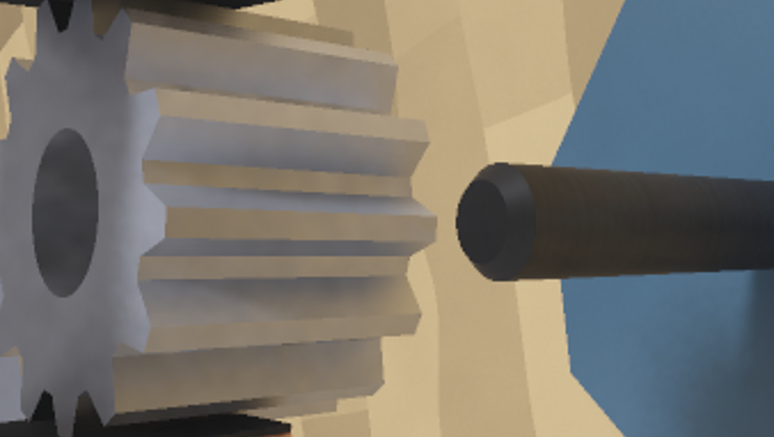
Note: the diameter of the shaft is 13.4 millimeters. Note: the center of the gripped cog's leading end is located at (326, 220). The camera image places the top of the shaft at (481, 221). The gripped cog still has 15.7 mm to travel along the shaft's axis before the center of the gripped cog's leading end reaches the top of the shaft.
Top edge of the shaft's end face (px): (481, 179)
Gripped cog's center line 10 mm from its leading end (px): (206, 217)
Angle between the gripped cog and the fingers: 2°
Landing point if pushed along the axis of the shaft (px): (475, 222)
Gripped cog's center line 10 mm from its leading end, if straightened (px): (207, 219)
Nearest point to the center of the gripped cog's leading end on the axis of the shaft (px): (331, 220)
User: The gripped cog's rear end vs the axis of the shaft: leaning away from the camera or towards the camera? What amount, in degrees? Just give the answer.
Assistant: 0°
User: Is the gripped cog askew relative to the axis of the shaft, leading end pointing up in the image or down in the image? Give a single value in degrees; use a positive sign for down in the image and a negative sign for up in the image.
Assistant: 1
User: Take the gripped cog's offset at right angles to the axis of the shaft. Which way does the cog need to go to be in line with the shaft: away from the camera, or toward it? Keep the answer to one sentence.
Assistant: It needs to go toward the camera.
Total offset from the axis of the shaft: 0.10 cm
